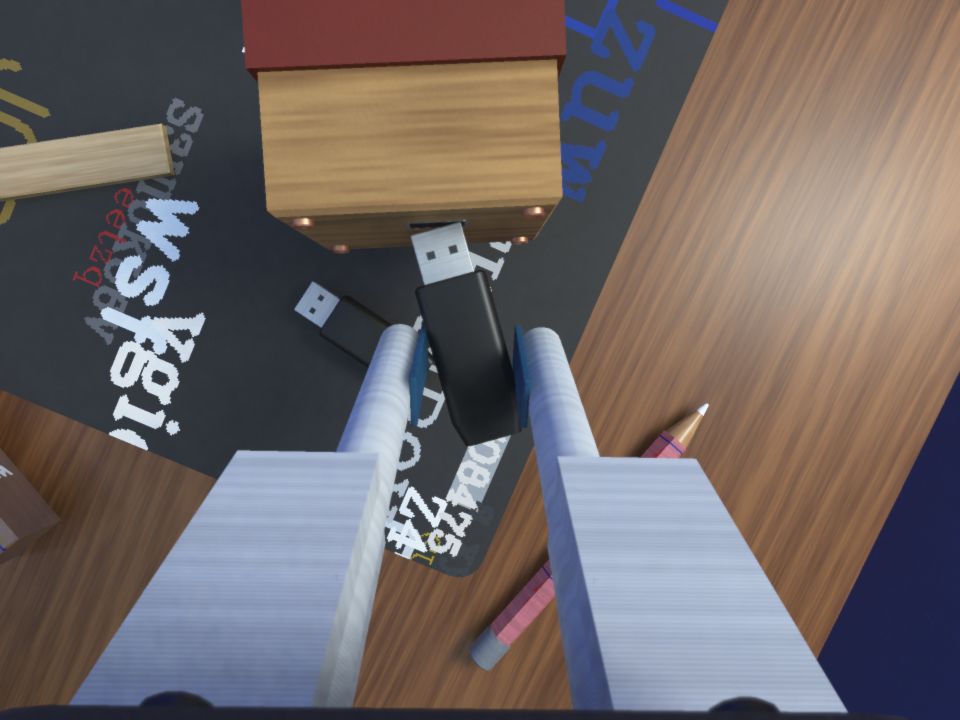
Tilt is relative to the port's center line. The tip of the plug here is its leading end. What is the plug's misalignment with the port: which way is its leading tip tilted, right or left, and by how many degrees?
Left, 13 degrees
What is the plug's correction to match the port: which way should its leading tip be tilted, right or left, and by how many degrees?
Right, 13 degrees
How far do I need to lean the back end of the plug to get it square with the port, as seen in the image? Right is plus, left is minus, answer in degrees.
-13°
